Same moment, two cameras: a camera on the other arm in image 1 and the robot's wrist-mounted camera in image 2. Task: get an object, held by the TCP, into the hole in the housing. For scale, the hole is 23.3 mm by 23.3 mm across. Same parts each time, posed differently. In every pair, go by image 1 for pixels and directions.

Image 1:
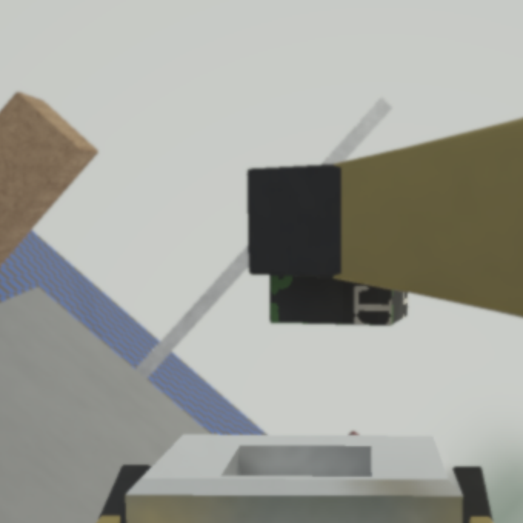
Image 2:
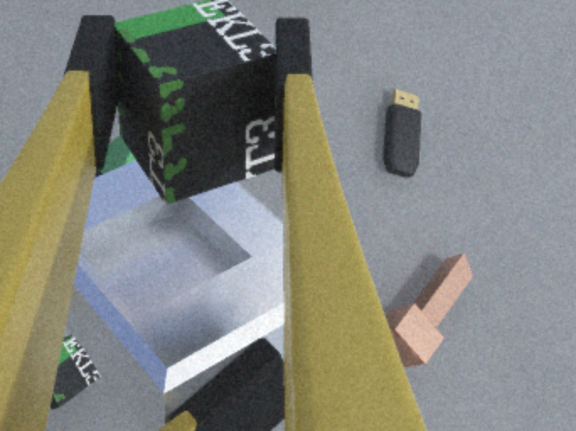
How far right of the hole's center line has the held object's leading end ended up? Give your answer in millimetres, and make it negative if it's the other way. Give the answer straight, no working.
7
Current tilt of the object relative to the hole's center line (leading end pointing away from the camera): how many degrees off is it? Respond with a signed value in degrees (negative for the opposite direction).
1
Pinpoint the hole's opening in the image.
(301, 459)

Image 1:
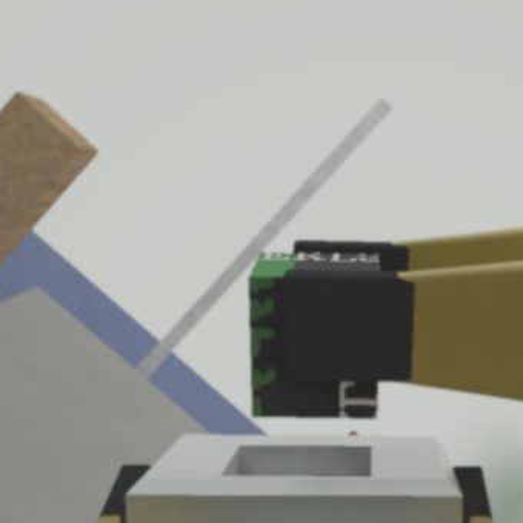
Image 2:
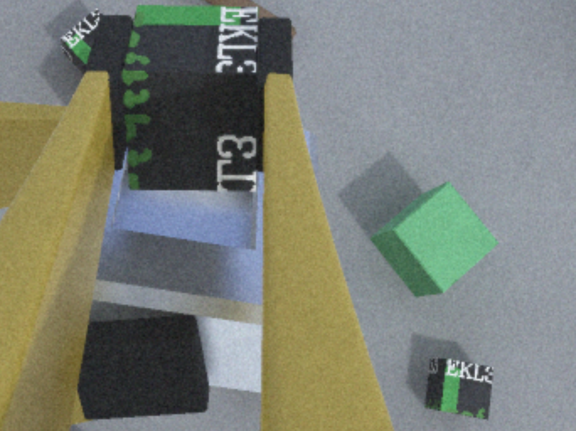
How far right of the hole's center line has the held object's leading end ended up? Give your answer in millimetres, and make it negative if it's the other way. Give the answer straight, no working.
3
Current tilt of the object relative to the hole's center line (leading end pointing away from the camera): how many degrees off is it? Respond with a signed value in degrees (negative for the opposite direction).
10
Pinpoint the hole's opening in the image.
(301, 459)

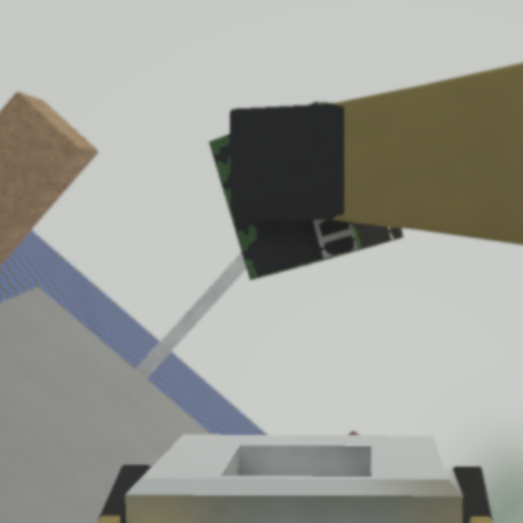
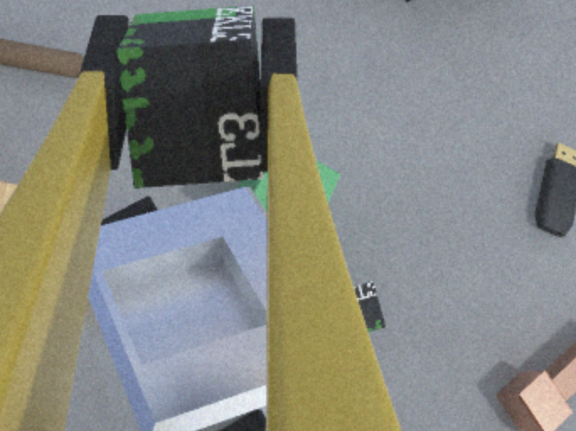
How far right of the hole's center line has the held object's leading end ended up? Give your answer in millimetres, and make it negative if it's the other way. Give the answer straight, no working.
5
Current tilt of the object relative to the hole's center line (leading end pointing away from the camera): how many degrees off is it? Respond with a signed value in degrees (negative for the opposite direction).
-2
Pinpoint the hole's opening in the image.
(301, 459)

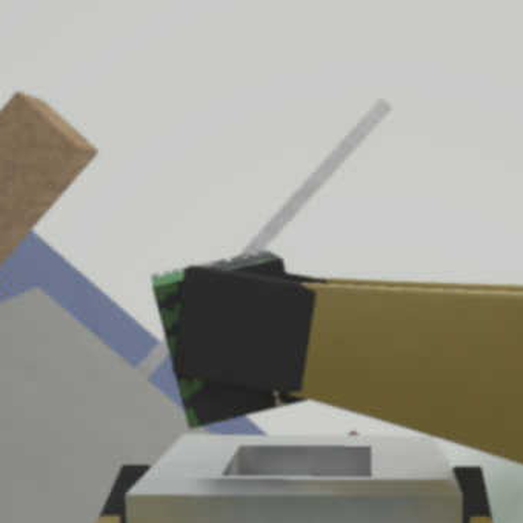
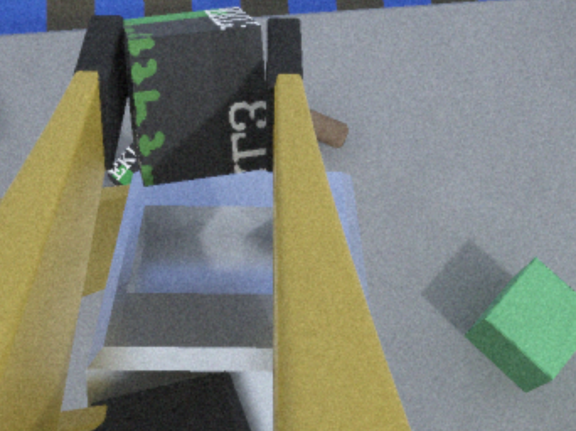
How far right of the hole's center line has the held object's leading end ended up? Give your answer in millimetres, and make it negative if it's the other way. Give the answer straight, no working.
-9
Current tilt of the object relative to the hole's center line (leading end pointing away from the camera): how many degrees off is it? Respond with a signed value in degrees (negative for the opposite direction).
5
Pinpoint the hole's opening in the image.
(301, 459)
